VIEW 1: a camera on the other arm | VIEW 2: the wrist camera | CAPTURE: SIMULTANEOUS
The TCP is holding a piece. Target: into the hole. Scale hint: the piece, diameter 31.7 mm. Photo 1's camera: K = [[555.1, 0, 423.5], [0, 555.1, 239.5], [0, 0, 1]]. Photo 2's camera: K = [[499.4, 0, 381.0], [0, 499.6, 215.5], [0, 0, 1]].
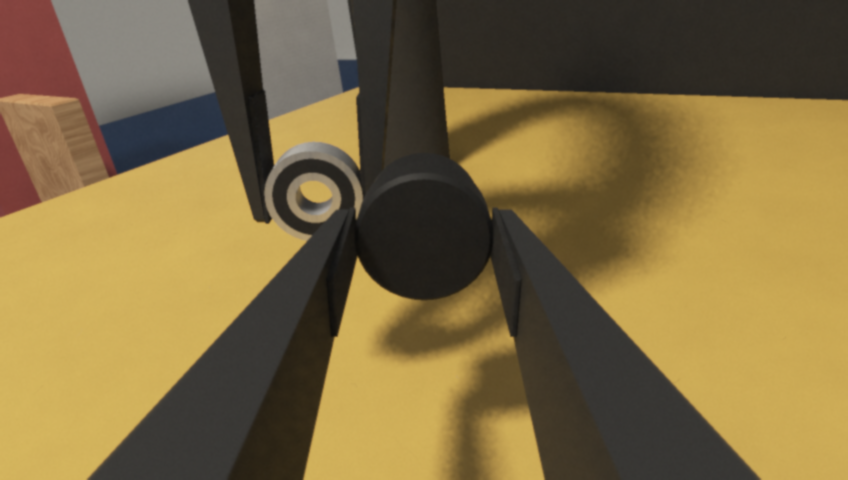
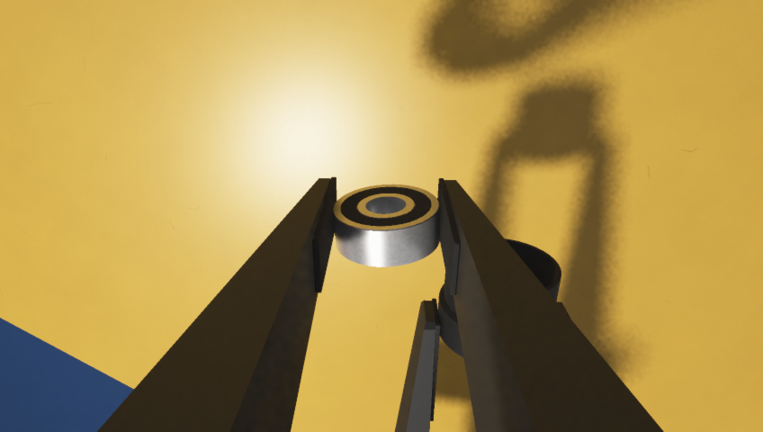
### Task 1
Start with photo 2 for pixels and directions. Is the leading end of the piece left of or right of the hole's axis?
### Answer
Left
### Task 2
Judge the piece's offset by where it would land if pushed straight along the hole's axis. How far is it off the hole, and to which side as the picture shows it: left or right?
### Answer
36 mm to the left
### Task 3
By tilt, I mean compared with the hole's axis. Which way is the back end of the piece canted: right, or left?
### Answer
It's canted left.
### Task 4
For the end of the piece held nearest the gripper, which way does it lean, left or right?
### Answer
left
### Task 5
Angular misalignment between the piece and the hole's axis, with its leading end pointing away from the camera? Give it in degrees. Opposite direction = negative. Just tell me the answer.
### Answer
2
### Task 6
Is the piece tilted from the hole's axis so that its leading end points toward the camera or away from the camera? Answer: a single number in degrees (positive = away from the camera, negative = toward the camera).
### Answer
2
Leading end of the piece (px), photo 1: [314, 198]
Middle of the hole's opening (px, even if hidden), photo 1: [423, 207]
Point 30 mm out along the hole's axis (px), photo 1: [423, 177]
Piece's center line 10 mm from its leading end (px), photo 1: [317, 187]
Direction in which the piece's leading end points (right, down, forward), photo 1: [0.07, 0.43, -0.90]
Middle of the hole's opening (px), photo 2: [502, 263]
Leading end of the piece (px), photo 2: [387, 238]
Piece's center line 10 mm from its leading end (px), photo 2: [386, 209]
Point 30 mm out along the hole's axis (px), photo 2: [514, 173]
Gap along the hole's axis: 8 mm
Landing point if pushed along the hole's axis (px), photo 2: [387, 262]
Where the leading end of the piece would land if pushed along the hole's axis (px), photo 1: [309, 207]
